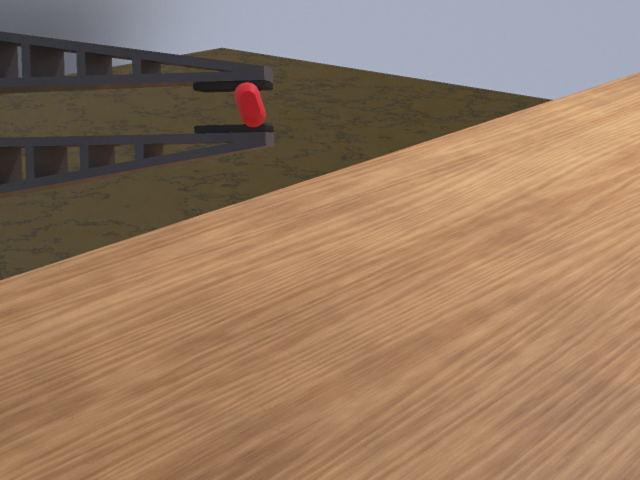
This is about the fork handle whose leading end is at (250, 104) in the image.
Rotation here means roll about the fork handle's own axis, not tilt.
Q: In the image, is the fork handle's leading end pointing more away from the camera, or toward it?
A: toward

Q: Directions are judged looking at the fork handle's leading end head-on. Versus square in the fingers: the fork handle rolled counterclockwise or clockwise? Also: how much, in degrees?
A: counterclockwise, 17°

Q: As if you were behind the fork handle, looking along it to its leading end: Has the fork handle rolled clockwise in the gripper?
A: yes

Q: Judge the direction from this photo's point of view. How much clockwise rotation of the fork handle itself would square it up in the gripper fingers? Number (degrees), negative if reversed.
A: 17

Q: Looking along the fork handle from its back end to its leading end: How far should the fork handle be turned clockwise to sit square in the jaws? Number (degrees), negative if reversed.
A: -17
